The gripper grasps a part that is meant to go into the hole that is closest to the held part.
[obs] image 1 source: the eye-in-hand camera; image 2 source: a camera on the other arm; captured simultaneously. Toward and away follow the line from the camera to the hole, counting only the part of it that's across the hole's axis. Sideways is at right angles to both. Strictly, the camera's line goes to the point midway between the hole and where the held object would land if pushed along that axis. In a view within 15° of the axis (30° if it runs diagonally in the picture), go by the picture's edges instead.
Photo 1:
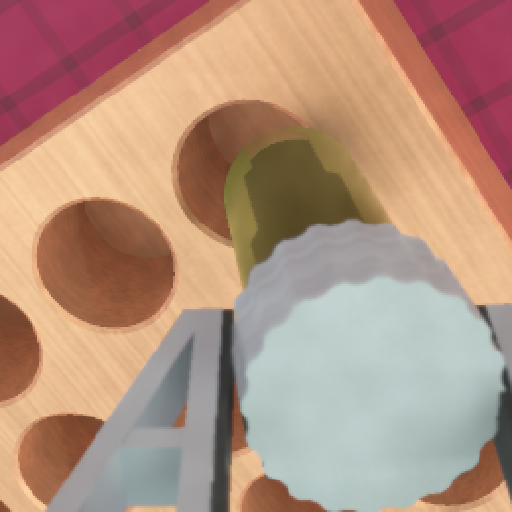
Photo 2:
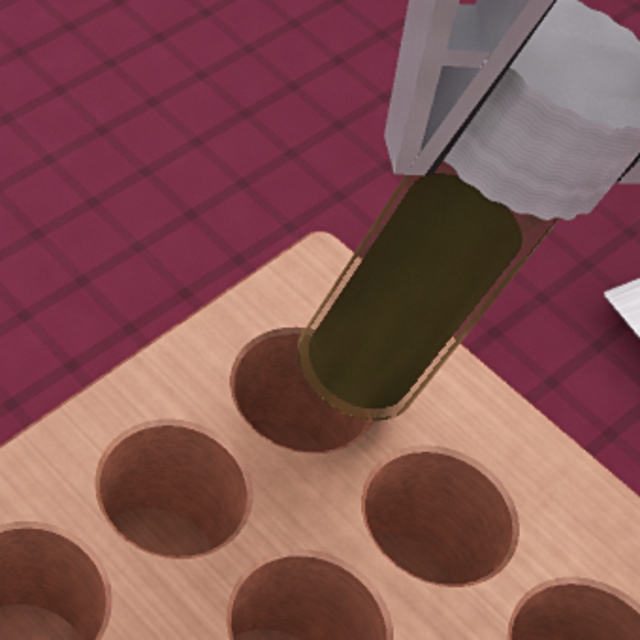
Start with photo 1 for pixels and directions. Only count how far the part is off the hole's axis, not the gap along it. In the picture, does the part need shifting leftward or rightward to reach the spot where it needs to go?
It needs shifting leftward.

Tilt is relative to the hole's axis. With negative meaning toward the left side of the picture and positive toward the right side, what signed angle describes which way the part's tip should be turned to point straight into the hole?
+11.0°

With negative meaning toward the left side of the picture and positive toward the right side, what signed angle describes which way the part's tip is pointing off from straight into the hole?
-11.0°

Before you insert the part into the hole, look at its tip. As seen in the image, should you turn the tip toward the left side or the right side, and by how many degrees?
The right side, 11.0 degrees

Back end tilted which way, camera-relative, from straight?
Toward the camera.
